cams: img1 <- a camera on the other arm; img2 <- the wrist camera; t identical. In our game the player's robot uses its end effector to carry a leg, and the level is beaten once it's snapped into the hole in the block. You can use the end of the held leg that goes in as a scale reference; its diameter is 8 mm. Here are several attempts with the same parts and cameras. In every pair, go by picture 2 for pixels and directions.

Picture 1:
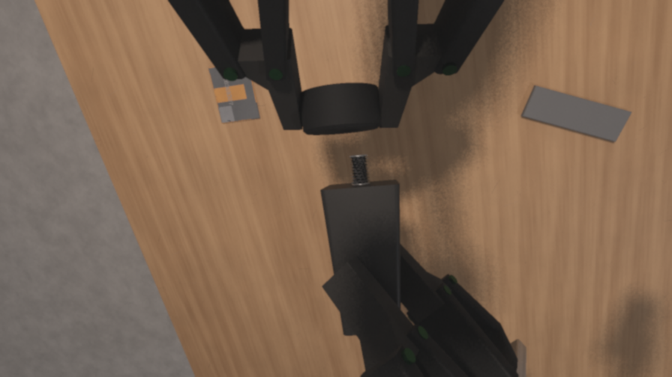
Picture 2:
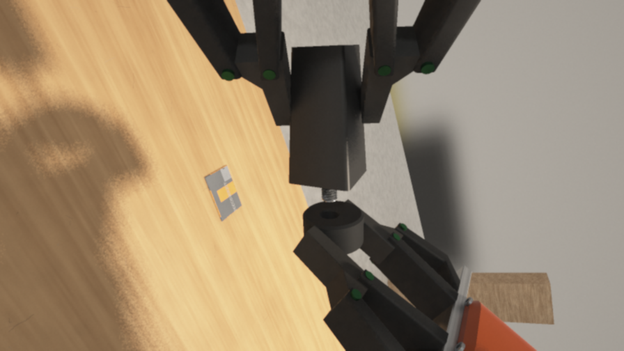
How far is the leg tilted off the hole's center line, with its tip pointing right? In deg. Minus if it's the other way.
0
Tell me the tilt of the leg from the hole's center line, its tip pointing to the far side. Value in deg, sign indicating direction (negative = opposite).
0
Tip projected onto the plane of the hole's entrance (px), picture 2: (329,217)
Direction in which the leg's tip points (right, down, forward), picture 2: [0.04, 0.94, 0.35]

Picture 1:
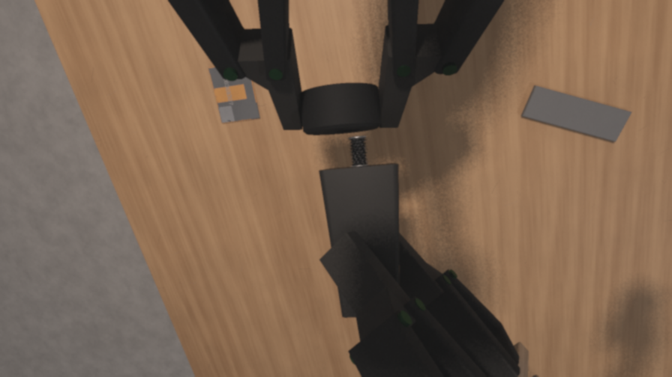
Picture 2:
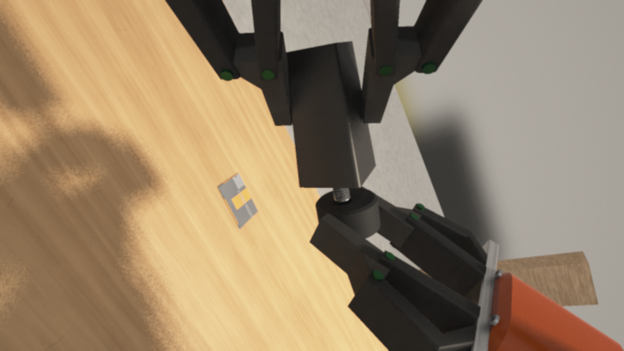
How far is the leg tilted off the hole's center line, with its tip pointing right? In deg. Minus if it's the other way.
0
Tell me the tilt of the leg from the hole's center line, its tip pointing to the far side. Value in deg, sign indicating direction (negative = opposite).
0
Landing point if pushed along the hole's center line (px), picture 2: (343,203)
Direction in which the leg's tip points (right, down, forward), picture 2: [0.16, 0.93, 0.33]

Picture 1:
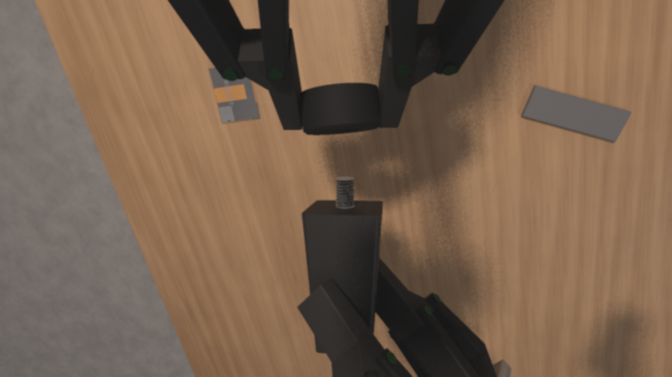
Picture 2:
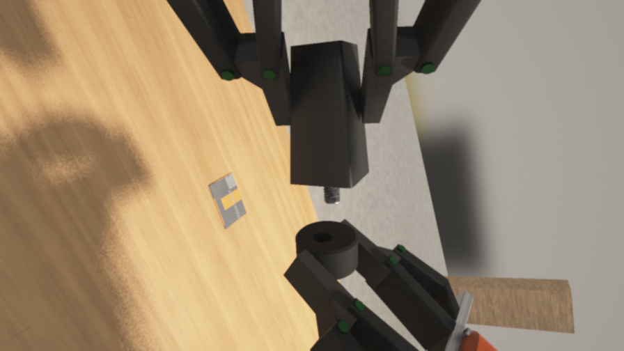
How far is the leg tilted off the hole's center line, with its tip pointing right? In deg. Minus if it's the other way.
2
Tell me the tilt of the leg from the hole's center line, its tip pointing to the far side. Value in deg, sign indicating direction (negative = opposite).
-6
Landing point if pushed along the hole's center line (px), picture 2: (332,235)
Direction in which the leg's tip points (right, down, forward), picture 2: [0.06, 0.96, 0.26]

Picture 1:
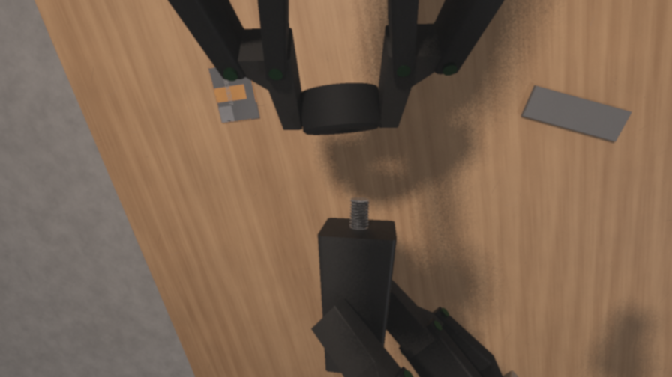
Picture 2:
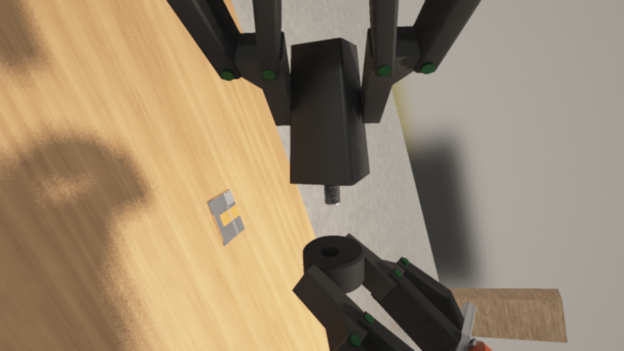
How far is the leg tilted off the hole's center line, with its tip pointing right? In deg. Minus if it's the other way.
1
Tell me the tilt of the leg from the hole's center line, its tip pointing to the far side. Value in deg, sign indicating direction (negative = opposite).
-8
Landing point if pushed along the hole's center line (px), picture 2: (333,255)
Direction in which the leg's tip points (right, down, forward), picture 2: [0.06, 0.98, 0.18]

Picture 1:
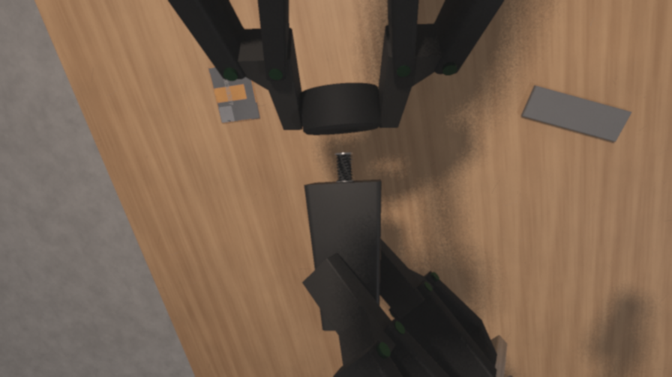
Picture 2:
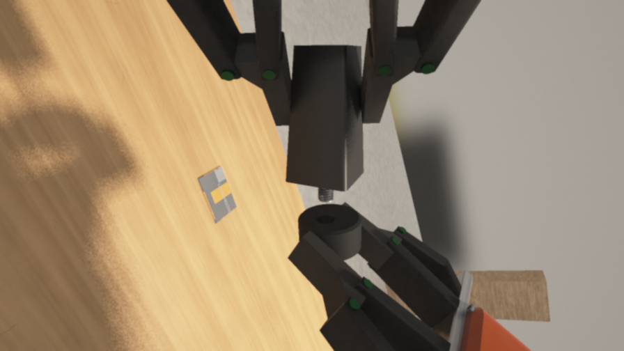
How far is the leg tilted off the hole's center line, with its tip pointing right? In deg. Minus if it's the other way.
-2
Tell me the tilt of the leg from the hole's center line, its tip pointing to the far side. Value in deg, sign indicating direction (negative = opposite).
-1
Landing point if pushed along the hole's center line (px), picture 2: (326,215)
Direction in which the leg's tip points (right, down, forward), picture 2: [0.00, 0.94, 0.34]
